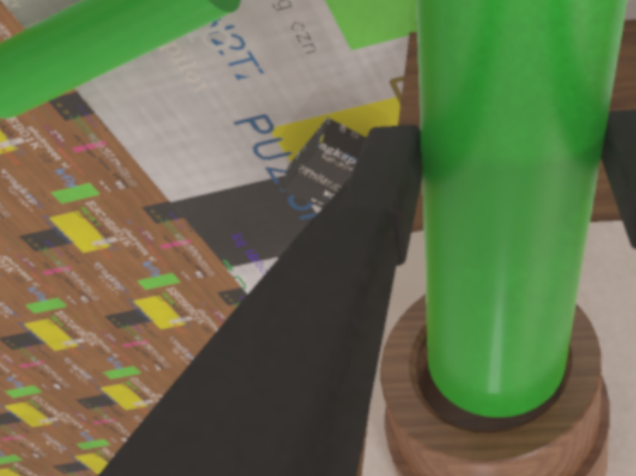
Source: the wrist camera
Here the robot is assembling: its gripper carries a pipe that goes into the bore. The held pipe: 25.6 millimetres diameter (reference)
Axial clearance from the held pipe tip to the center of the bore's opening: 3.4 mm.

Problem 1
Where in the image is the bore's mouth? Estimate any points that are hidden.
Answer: [490, 357]

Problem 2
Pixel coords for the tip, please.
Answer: [497, 354]

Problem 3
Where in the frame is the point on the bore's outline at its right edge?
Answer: [565, 347]

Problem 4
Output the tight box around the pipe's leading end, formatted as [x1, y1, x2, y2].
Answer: [428, 299, 565, 416]

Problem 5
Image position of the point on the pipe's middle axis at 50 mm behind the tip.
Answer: [510, 156]

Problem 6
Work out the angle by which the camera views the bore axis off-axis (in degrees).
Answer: 33°

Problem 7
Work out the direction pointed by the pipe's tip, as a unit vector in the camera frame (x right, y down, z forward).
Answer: [-0.05, 0.73, 0.68]

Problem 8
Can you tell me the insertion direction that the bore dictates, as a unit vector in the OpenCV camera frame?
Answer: [0.06, 0.72, 0.69]

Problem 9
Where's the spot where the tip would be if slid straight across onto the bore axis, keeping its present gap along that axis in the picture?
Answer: [489, 347]

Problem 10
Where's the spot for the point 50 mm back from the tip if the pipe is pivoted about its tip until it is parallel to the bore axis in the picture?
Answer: [473, 158]

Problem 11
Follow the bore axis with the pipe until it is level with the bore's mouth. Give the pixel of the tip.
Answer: [498, 364]

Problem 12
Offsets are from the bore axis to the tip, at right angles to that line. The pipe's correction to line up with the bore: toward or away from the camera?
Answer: Away

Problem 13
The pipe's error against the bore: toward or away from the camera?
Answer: Toward

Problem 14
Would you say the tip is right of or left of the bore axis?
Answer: right

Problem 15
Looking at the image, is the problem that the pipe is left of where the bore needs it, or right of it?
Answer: It's right of it.

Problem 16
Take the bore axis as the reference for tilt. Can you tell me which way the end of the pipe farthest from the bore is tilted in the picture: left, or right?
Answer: Right

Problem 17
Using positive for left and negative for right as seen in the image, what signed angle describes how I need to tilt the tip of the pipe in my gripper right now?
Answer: -6°
